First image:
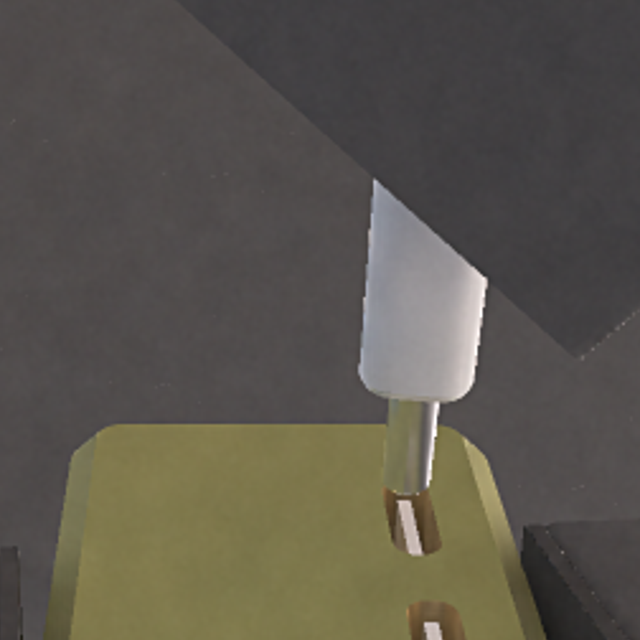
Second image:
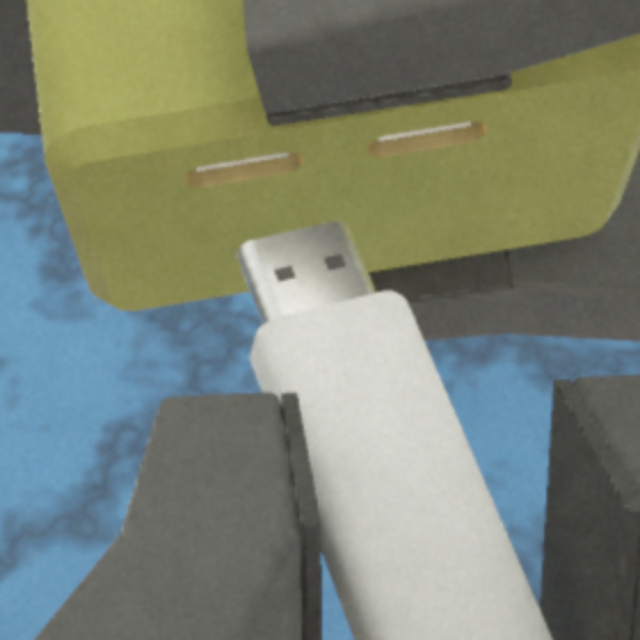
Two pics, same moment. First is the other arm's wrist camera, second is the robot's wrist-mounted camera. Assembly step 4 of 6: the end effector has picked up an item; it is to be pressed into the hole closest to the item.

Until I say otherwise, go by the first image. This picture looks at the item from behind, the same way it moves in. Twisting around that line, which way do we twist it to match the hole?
Counterclockwise.

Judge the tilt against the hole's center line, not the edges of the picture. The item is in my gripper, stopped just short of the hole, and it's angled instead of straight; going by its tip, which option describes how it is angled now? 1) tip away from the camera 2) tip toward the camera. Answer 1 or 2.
1

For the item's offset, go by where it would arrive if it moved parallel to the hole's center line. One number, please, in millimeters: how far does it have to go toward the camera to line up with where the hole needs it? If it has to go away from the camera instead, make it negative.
-2 mm

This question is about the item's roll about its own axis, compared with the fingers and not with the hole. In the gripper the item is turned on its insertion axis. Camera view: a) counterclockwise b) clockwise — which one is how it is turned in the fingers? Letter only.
b

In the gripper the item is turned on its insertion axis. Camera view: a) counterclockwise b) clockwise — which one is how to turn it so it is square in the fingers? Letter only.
a
